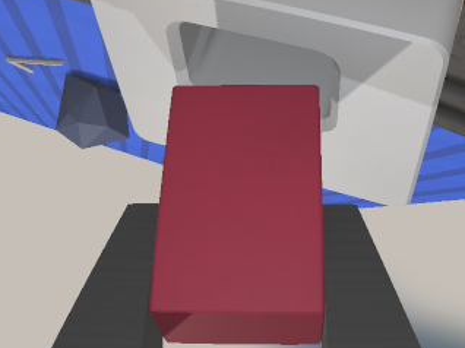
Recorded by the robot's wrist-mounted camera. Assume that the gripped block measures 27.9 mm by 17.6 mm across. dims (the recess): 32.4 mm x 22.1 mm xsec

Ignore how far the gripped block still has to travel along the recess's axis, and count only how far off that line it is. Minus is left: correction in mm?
-1.8 mm

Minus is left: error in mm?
1.8 mm

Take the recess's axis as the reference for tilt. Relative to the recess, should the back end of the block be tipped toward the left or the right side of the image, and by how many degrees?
Toward the left side, 17 degrees
